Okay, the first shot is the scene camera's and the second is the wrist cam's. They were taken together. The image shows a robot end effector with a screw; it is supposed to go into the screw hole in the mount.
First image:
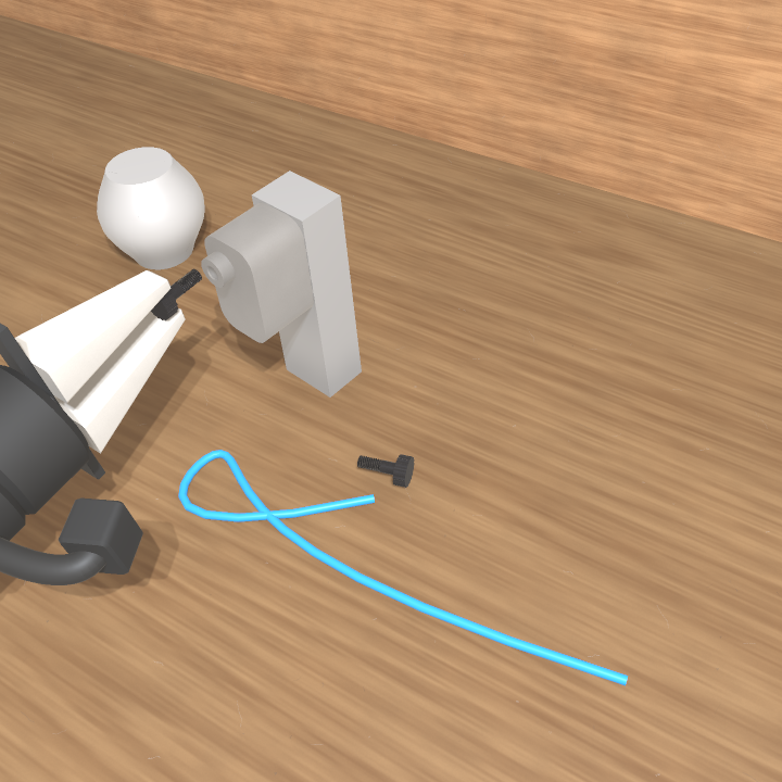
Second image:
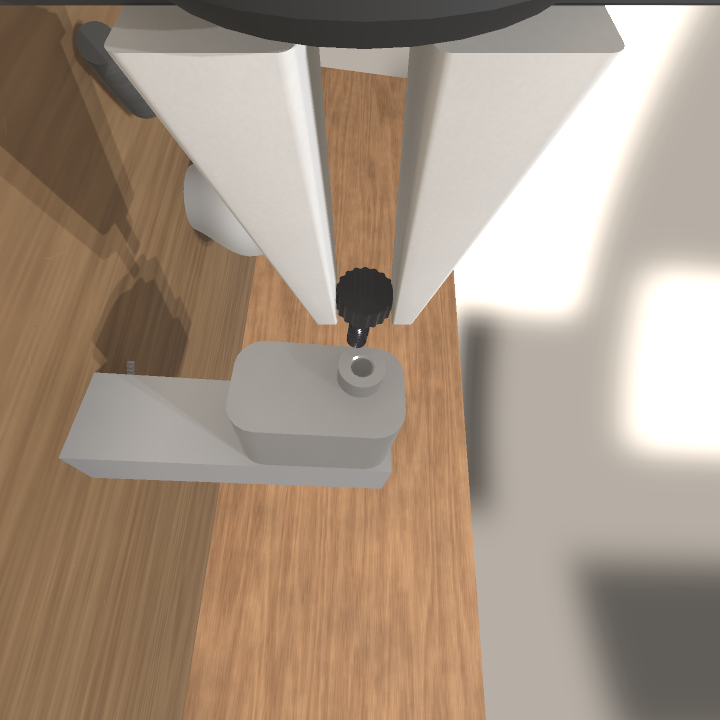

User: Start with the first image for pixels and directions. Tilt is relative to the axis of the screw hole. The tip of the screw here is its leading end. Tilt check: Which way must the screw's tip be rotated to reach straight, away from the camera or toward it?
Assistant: The tip must be rotated 4° toward the camera.
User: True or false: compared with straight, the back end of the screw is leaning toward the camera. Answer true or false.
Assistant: true
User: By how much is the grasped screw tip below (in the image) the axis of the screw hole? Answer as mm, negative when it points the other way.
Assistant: -4
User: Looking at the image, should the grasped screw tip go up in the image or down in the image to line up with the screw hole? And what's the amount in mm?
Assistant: 4 mm down
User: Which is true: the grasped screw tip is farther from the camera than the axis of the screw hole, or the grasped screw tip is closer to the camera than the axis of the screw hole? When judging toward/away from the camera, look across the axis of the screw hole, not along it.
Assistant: Farther
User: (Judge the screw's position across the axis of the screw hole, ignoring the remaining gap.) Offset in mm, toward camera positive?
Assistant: -9 mm
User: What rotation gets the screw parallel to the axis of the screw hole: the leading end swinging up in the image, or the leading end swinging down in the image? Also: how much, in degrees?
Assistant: 4 degrees down
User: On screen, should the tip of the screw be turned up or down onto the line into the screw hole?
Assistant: down
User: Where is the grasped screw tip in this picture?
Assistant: [197, 274]
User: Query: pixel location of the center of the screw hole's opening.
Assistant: [212, 273]
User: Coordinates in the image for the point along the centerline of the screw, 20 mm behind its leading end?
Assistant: [172, 293]
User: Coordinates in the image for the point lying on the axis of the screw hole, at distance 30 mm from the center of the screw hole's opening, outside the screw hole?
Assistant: [171, 301]
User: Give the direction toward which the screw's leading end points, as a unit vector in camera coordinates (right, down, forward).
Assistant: [0.60, -0.61, 0.52]
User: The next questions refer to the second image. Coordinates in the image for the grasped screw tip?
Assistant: [356, 339]
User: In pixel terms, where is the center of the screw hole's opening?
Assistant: [362, 366]
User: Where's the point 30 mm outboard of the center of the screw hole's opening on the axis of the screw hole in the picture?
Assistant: [372, 319]
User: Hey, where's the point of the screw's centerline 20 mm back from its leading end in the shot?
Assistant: [361, 312]
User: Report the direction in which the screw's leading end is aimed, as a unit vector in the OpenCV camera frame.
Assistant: [-0.11, 0.44, 0.89]
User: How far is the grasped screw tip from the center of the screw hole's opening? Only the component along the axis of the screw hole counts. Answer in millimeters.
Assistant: 4 mm
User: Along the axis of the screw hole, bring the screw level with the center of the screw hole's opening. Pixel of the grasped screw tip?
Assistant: [355, 345]
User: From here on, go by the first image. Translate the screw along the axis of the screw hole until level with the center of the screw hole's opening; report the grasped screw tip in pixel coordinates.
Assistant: [202, 270]
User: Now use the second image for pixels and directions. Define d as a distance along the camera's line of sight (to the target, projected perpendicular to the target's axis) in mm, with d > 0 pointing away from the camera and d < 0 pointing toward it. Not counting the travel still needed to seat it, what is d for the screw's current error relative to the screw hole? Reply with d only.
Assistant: 9
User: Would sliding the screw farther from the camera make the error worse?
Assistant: Yes
